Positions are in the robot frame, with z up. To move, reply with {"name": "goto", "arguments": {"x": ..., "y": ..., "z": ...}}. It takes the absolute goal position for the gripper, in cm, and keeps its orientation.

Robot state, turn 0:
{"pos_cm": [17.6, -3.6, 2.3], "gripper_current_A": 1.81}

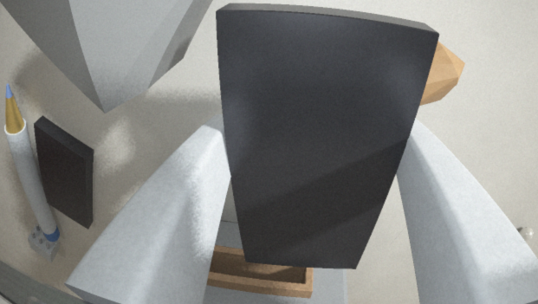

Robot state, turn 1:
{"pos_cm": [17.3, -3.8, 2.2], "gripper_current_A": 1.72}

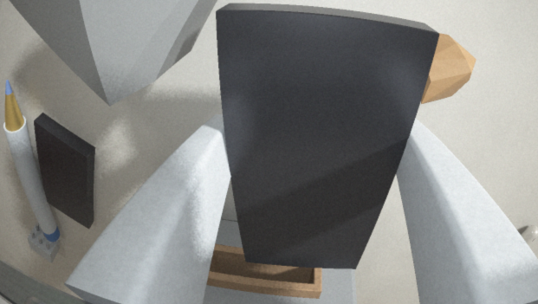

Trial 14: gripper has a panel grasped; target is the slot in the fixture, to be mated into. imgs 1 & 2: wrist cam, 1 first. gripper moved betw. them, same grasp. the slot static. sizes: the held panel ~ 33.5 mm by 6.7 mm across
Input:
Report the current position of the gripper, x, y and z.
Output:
[17.3, -3.8, 2.2]
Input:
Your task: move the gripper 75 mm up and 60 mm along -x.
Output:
{"name": "goto", "arguments": {"x": 11.3, "y": -3.8, "z": 9.7}}
